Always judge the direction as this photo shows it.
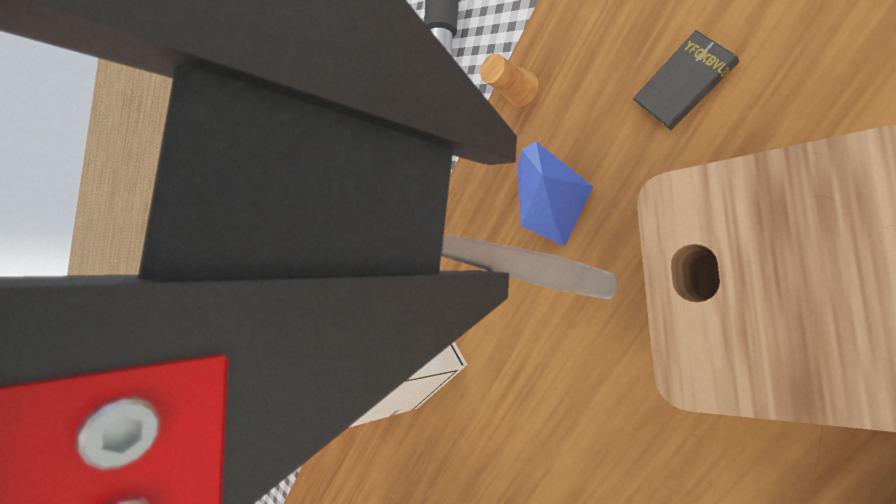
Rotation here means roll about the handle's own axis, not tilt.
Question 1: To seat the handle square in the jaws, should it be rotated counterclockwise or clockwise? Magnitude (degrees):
clockwise, 1.4°
